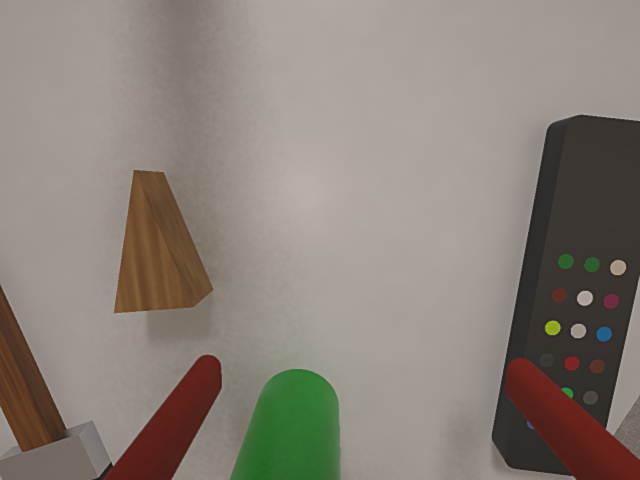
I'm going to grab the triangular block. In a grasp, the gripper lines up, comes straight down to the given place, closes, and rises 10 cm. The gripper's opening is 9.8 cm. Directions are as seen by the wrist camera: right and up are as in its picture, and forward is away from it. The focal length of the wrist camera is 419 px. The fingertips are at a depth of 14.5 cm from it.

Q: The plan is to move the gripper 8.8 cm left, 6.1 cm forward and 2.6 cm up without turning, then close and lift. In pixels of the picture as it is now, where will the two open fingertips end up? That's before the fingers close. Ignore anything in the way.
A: (71, 282) and (269, 284)

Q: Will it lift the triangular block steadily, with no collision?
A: Yes.

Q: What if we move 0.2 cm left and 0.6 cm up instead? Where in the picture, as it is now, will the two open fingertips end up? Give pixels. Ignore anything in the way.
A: (215, 358) and (499, 362)

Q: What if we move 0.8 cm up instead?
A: (221, 354) and (505, 357)

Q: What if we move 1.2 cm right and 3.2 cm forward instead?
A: (267, 351) and (500, 354)

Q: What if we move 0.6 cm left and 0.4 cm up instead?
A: (203, 364) and (487, 368)

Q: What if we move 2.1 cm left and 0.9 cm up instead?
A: (162, 351) and (444, 354)

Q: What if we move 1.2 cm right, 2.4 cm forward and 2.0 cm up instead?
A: (266, 307) and (510, 309)

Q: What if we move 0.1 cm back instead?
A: (221, 377) and (507, 381)
